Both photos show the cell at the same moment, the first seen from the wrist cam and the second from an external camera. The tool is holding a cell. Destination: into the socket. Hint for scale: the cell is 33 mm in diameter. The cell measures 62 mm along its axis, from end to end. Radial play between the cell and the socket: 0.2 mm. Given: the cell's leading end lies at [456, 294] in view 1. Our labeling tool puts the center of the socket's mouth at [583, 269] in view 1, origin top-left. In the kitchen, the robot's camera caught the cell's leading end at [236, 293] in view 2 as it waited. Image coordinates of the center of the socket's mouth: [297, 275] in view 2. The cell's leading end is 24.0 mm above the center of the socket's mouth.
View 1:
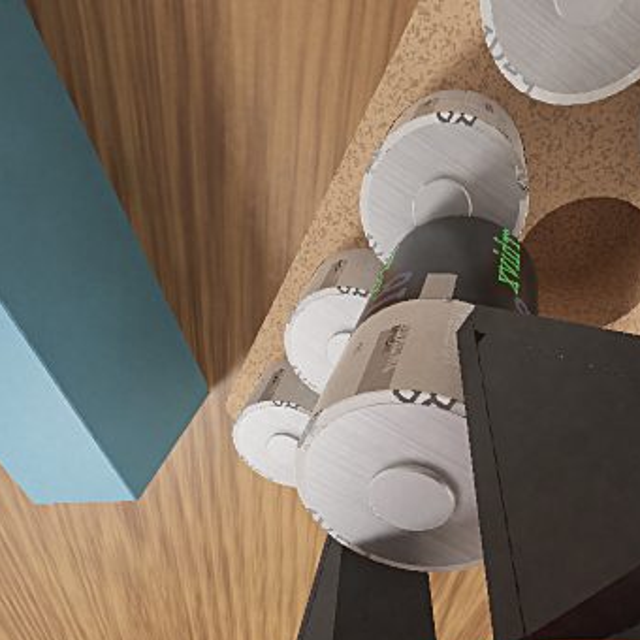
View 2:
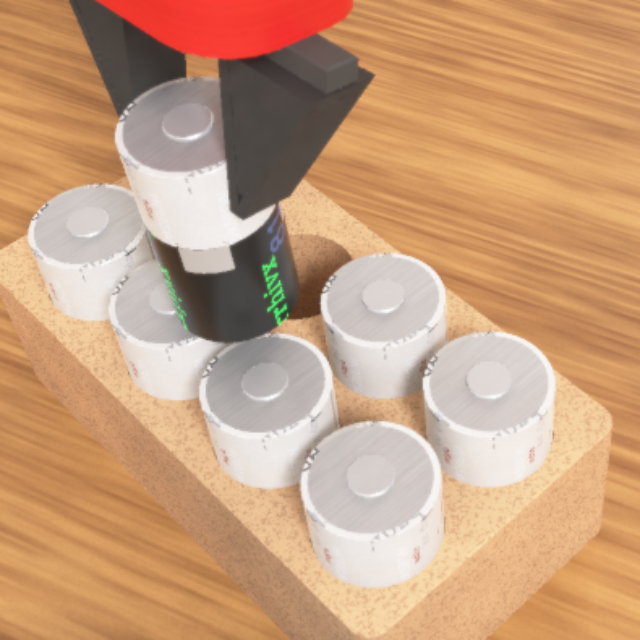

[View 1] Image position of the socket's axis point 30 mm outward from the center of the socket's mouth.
[601, 331]
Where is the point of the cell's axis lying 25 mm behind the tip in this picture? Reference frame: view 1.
[443, 354]
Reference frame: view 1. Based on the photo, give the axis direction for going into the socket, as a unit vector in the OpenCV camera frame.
[0.19, -0.66, 0.73]
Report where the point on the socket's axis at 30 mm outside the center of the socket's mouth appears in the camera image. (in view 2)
[284, 202]
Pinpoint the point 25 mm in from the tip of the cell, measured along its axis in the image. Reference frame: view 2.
[218, 230]
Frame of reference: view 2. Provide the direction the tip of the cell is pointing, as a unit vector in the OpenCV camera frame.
[0.03, 0.63, 0.78]
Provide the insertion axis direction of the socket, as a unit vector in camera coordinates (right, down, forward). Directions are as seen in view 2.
[0.01, 0.66, 0.75]
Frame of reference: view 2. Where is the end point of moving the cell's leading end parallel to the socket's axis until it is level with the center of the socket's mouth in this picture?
[250, 350]
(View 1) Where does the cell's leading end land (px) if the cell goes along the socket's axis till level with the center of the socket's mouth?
[462, 251]
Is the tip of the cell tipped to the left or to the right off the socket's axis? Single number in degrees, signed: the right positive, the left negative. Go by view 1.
2
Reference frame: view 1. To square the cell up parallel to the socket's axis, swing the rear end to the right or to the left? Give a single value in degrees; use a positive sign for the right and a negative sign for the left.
2
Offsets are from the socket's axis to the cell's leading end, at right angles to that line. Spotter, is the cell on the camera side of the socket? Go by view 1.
Yes
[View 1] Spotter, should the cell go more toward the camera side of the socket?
No
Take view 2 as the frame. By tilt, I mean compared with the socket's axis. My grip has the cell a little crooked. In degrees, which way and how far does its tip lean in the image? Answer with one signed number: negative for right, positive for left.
-2°
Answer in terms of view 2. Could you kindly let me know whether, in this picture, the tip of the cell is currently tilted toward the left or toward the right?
The tip is tilted toward the right.
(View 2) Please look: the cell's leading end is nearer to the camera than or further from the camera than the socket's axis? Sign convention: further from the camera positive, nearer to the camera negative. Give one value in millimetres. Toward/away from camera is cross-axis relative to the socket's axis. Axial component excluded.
-24.0
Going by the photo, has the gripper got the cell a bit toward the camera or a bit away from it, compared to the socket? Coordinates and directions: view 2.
A bit toward the camera, 24.0 mm.
